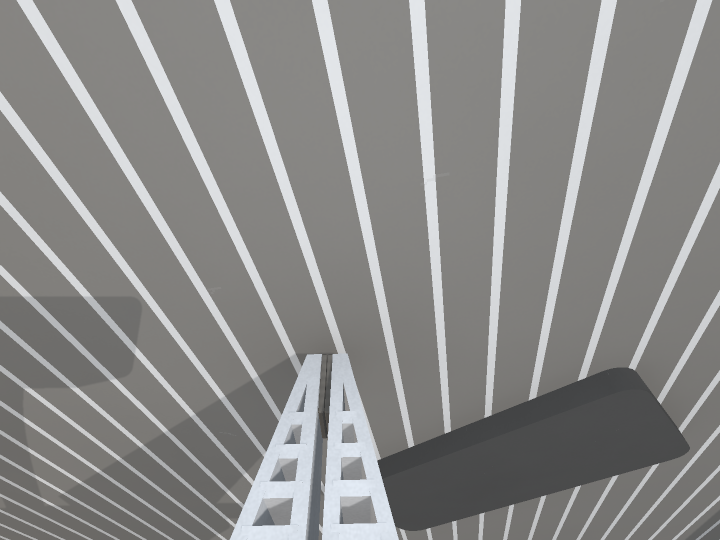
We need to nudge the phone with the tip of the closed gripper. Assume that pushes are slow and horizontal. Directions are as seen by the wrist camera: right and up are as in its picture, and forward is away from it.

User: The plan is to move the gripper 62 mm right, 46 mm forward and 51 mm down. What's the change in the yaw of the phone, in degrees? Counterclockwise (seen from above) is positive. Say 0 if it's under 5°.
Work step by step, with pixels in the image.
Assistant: The push goes from (328, 368) to (483, 461).
In the image, it goes mostly right.
The center of mass is at (493, 468).
The push's line passes through the center of mass.
Pushing right, through the center of mass, slides it with almost no turn.
Answer: 0

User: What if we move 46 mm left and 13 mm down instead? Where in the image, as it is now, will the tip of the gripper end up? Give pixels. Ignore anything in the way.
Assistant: (181, 410)

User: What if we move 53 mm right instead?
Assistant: (497, 368)
